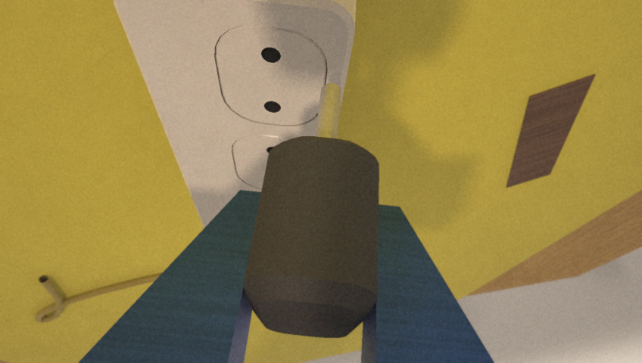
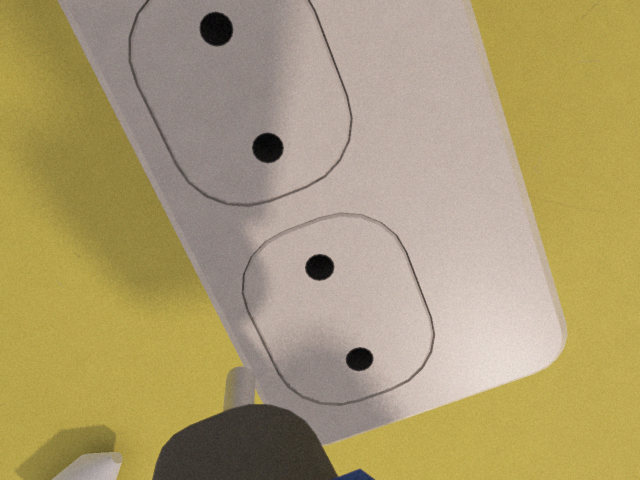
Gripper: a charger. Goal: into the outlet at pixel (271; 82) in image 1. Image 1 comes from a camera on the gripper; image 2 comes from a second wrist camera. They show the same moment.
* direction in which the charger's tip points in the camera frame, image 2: [-0.06, -0.37, 0.93]
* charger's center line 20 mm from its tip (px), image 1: [320, 190]
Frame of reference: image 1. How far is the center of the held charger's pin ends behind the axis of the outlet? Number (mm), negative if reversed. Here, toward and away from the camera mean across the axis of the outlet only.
-6.8
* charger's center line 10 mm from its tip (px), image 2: [266, 466]
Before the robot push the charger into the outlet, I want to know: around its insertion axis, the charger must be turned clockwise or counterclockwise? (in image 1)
Clockwise
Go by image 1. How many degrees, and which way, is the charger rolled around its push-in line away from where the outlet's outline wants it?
2° counterclockwise.
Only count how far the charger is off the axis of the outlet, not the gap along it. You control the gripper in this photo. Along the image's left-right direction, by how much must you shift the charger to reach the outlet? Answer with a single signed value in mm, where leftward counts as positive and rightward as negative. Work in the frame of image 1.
+15.1 mm
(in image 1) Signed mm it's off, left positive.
-15.1 mm
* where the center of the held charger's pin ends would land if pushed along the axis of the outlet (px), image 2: [269, 372]
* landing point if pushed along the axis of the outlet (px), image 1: [331, 73]
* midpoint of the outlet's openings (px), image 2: [340, 314]
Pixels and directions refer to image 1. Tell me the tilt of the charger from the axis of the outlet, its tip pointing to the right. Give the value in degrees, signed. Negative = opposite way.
1
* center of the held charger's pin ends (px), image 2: [267, 424]
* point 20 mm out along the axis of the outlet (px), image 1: [260, 143]
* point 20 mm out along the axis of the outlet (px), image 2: [349, 380]
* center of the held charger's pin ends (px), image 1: [328, 117]
